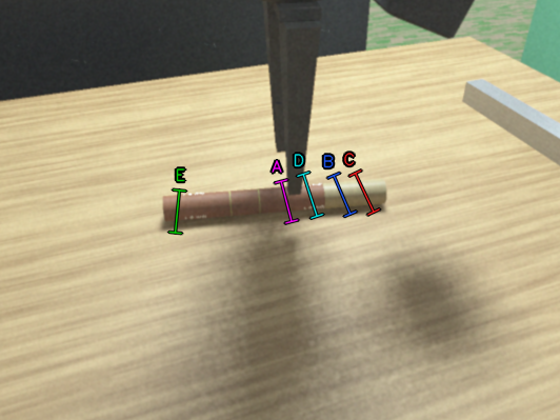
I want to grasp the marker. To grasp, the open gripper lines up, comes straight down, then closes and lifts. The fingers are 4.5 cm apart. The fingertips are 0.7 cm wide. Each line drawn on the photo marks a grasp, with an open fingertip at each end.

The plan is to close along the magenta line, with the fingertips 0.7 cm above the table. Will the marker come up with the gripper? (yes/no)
yes
